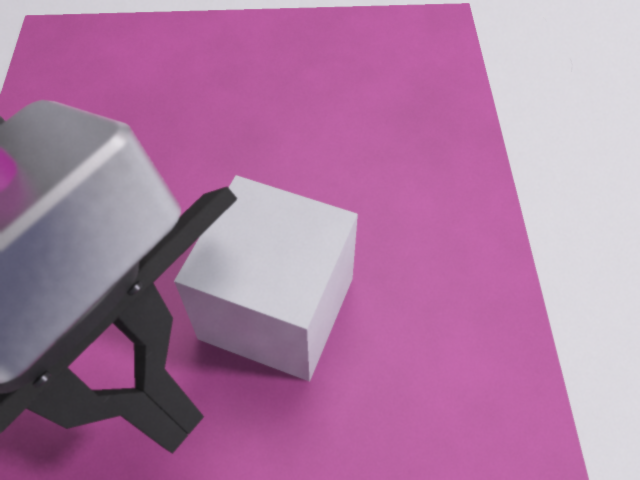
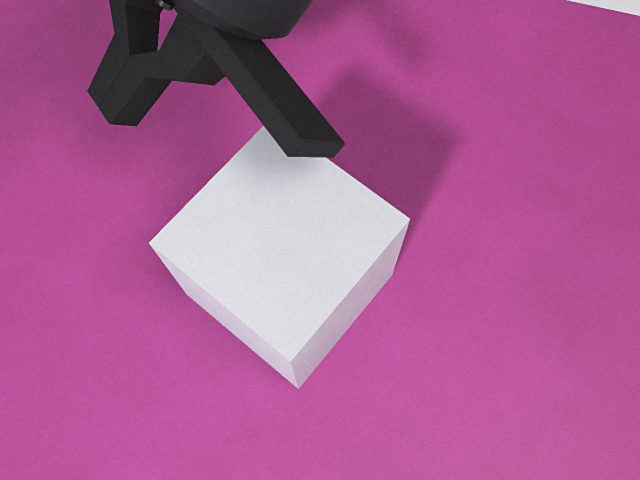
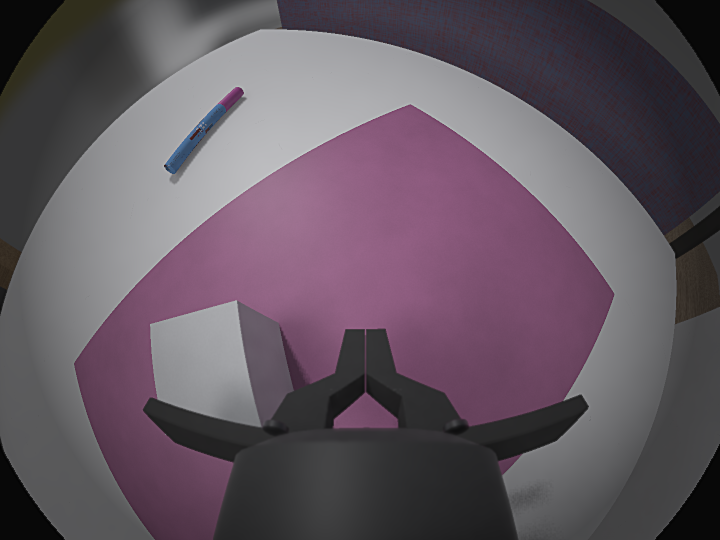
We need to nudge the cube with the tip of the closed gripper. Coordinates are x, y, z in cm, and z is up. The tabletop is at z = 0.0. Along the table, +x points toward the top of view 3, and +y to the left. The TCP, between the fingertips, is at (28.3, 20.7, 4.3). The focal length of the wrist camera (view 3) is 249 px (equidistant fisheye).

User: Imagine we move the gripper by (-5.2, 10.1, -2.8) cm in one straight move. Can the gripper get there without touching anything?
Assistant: No
